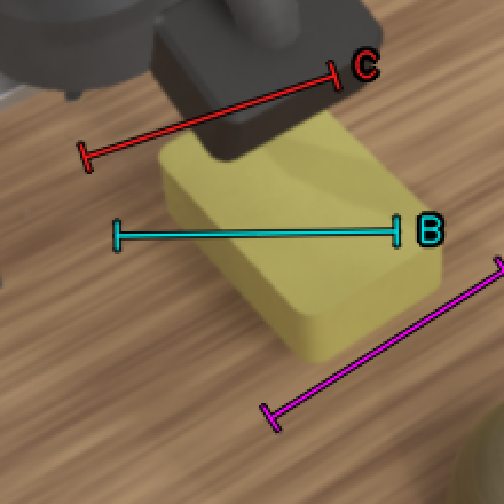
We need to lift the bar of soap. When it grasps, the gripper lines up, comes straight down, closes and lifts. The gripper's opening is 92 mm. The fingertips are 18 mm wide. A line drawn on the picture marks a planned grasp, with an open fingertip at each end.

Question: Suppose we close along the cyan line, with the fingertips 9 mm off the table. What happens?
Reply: A finger hits the bar of soap on the way in.
